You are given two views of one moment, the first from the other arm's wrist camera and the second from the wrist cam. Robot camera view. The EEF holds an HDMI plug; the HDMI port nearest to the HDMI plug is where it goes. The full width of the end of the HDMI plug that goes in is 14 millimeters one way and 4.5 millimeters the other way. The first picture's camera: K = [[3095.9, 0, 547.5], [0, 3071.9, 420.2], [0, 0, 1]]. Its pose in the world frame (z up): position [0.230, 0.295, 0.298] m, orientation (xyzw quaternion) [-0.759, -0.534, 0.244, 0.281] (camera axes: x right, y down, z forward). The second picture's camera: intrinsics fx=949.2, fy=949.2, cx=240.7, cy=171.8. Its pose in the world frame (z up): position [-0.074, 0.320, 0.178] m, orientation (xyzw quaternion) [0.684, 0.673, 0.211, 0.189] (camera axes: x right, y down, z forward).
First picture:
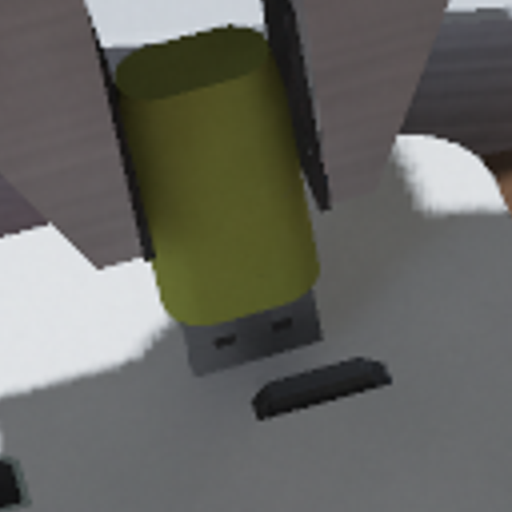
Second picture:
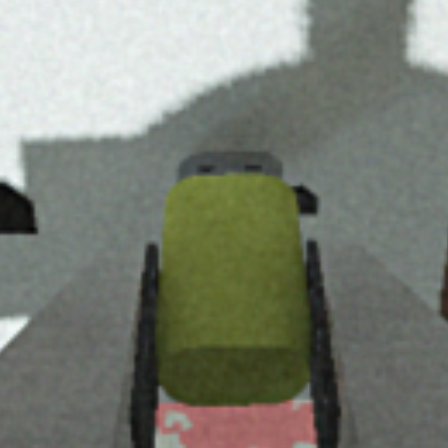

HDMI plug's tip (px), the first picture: x=254, y=347
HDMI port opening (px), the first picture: x=319, y=386
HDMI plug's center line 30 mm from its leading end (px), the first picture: x=208, y=136
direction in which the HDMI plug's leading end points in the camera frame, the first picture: [0.08, 0.68, 0.73]
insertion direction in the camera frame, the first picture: [0.07, 0.69, 0.72]
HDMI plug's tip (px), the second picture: x=230, y=165
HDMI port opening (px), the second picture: x=266, y=201
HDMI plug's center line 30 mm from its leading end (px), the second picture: x=233, y=312
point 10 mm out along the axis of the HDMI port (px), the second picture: x=270, y=244
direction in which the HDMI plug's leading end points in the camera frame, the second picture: [-0.02, -0.55, 0.84]
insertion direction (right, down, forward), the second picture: [-0.03, -0.54, 0.84]
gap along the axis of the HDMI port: 1 mm
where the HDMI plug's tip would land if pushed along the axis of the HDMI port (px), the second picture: x=229, y=160
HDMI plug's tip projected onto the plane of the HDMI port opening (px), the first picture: x=256, y=355
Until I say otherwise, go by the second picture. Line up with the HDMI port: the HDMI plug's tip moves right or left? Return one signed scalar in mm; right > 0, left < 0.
5
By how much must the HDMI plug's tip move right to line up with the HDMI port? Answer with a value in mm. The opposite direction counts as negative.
5
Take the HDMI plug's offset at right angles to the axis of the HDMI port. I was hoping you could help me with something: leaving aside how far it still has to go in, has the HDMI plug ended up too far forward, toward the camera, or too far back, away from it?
forward
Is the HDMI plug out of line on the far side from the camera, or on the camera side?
On the camera side, 7 mm.
